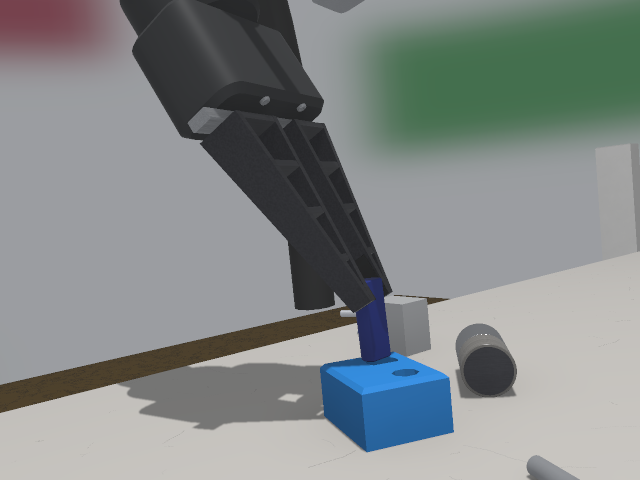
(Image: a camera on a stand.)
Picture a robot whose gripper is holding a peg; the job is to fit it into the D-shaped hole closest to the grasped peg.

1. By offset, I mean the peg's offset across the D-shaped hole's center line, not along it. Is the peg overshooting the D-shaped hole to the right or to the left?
left
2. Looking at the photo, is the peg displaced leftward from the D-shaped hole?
Yes
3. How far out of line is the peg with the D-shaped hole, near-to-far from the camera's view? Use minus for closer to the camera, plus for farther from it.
+4.6 mm
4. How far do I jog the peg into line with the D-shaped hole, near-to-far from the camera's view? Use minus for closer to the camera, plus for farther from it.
-4.6 mm
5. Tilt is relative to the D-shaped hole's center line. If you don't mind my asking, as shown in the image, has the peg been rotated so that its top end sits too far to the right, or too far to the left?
Its top end sits 2° too far to the left.
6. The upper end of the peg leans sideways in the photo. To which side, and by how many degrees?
Left, 2°
